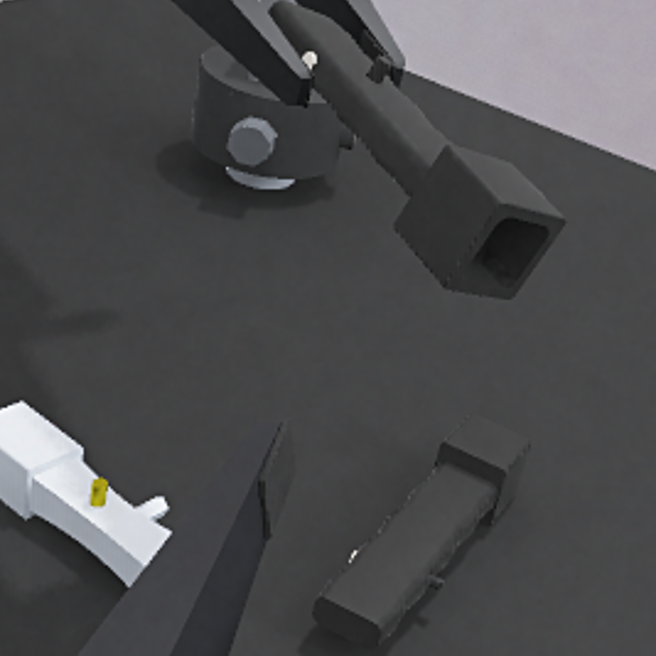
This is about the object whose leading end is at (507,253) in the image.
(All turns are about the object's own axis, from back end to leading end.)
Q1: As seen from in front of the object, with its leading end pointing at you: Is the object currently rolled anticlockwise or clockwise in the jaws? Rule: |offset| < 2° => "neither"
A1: Clockwise
